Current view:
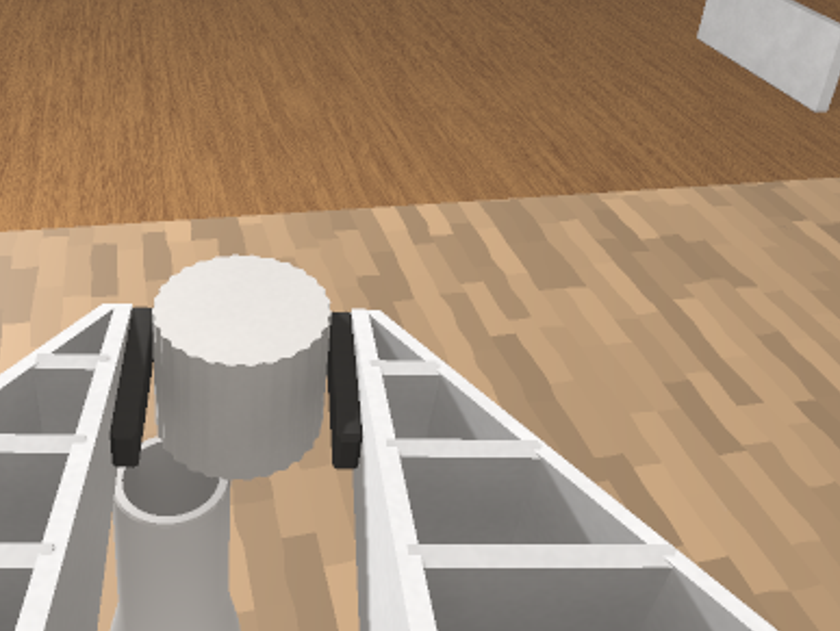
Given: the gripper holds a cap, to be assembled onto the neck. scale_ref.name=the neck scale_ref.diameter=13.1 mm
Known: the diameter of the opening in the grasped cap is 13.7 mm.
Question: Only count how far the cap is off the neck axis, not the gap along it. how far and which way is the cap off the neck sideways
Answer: 7.4 mm right
